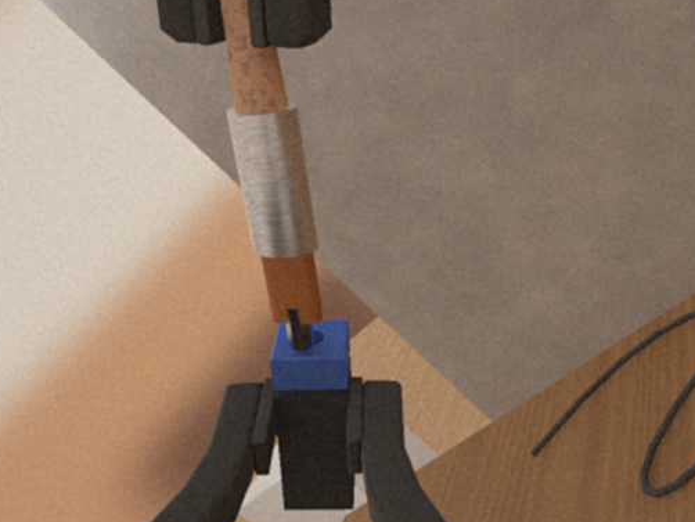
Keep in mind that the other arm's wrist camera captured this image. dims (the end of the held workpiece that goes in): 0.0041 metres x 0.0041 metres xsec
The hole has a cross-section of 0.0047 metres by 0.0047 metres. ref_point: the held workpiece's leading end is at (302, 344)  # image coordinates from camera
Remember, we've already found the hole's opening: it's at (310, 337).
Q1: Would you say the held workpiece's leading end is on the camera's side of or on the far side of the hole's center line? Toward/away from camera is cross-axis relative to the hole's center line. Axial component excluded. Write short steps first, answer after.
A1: Leading end at (302, 344), hole at (310, 337)
Gap along the axis ≈ 1.3 mm
Pushed straight in, it lands at (303, 351)
Its miss has a component of 12.7 px towards the camera
Scale that way ≈ 3.01 px/mm
Offset = 12.7 / 3.01 = 4.2 mm
=> camera's side
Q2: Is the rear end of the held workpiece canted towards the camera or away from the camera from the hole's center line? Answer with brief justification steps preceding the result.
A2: If it were straight, the held workpiece would be seen about 58° from end-on
It's seen about 56° from end-on
Its rear end leans 58 - 56 = 2° towards the camera, so its leading end points away from the camera
=> towards
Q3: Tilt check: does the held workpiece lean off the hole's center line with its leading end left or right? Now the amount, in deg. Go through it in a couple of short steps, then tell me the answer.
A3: Leading end at (302, 344)
50 mm back along its center line: (253, 61)
If it were straight, that would be at (281, 56)
The difference has a component of 27.2 px left
At about 6.76 px/mm, that's 27.2 / 6.76 = 4.0 mm
Its rear end leans asin(4.0 / 50) = 5° that way, so its leading end points right
=> right, 5 degrees
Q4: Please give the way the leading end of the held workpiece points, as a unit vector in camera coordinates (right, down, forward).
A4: [0.12, 0.91, 0.40]
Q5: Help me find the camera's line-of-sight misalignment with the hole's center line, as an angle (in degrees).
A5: 59 degrees
